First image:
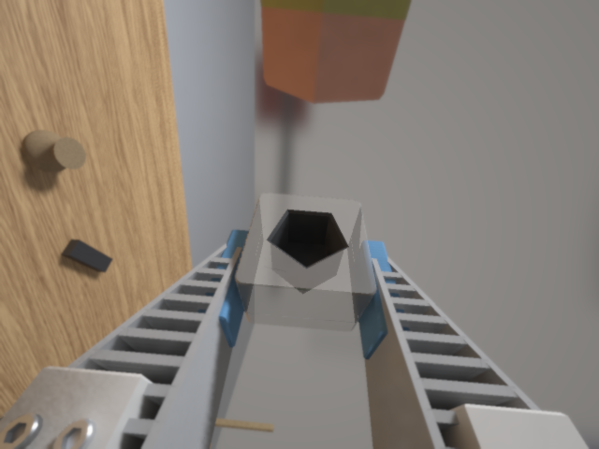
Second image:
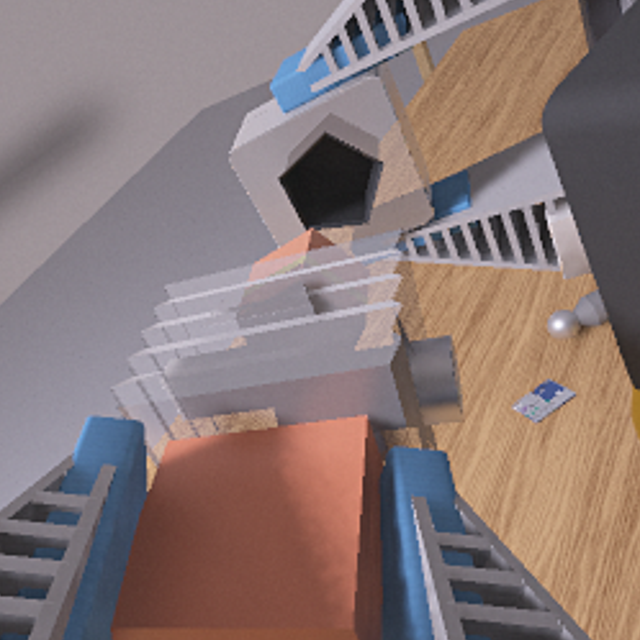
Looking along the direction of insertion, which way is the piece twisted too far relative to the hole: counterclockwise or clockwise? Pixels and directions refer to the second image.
clockwise
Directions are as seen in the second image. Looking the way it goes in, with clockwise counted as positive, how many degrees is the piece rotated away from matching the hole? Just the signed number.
+9
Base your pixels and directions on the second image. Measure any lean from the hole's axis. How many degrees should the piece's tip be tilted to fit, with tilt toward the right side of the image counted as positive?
-2°
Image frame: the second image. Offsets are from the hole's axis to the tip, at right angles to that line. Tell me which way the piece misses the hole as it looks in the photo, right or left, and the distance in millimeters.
Left, 2.0 millimeters
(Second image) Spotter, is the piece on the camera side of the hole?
No
